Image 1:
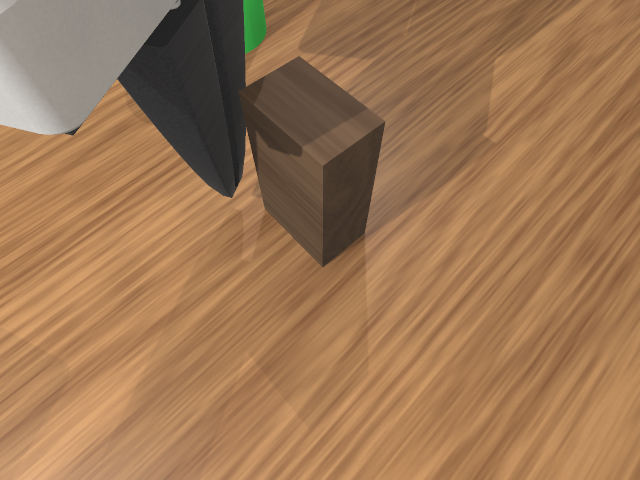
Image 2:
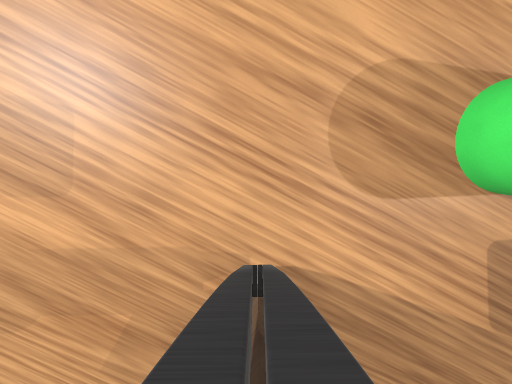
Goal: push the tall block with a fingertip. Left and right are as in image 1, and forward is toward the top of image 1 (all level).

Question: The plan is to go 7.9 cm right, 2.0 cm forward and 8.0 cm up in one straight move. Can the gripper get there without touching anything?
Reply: No
